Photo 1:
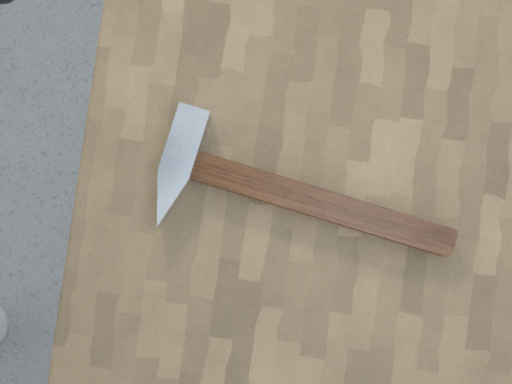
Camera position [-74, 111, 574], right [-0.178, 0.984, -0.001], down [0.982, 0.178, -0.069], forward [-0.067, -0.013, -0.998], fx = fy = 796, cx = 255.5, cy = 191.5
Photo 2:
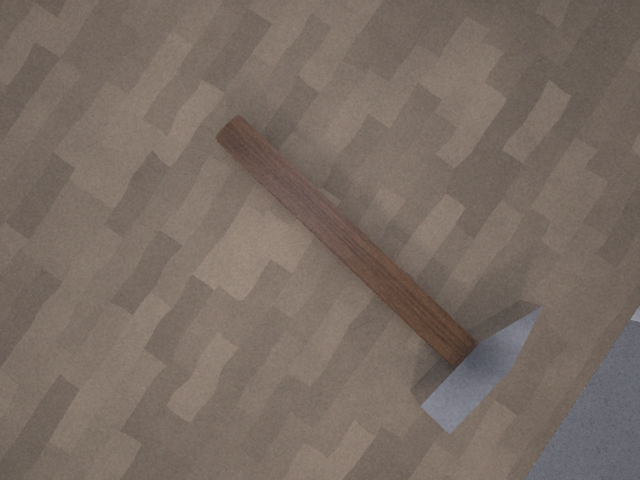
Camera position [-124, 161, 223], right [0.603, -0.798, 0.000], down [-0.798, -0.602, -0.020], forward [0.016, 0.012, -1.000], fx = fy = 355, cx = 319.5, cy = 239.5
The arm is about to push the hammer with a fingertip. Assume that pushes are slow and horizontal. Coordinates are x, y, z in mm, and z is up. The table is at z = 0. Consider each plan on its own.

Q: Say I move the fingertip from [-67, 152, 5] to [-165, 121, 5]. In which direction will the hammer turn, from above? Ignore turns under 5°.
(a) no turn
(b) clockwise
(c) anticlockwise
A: c

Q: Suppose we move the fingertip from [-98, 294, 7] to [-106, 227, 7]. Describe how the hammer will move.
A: It slides along with almost no turn.

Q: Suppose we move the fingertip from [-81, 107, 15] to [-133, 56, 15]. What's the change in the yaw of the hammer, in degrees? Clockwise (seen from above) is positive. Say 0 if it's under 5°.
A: -21

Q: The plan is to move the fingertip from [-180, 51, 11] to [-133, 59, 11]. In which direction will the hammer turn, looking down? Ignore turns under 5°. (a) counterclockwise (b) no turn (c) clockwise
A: b
